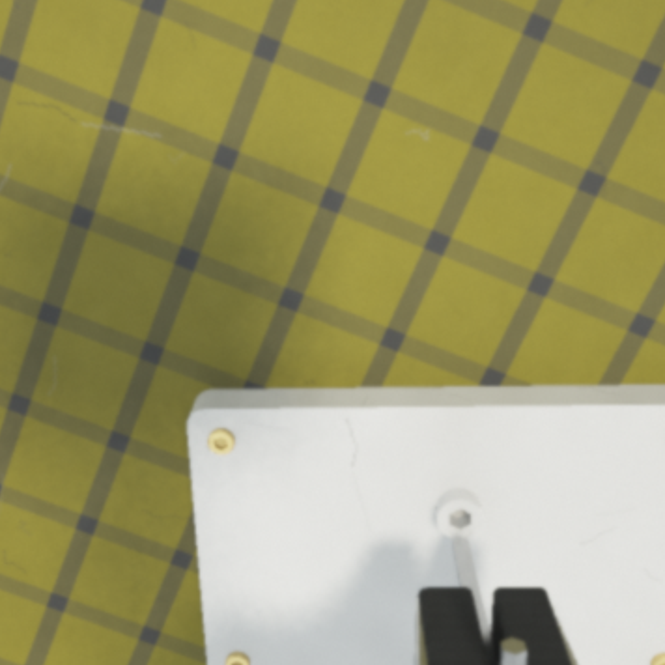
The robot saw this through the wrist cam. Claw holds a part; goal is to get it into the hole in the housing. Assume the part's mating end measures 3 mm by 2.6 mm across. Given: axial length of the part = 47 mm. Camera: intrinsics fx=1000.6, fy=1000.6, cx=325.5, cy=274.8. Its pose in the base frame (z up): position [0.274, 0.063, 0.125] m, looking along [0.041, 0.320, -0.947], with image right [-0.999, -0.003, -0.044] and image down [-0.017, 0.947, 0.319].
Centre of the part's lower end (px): (459, 543)
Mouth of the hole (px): (460, 519)
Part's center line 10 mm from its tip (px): (468, 580)
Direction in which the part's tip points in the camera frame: [0.00, -0.31, 0.95]
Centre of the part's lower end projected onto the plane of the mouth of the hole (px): (459, 538)
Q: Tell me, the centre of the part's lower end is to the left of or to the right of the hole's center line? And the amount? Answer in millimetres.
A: Left, 0.6 mm
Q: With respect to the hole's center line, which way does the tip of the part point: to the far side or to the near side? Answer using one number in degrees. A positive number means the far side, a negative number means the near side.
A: 0
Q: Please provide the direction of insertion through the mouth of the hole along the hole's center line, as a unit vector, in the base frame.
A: [0.00, 0.00, -1.00]
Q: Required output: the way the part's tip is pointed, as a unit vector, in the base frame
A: [0.04, 0.01, -1.00]
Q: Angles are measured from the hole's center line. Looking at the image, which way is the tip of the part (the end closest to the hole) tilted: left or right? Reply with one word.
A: left
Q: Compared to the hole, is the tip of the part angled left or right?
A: Left.
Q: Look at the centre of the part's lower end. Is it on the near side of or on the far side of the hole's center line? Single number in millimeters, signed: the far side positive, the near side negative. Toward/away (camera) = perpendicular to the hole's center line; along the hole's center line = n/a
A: +3.5
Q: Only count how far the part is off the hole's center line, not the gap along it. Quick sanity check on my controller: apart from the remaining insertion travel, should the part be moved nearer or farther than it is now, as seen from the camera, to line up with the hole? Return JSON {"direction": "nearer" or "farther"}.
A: {"direction": "nearer"}
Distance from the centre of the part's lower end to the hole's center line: 3.5 mm
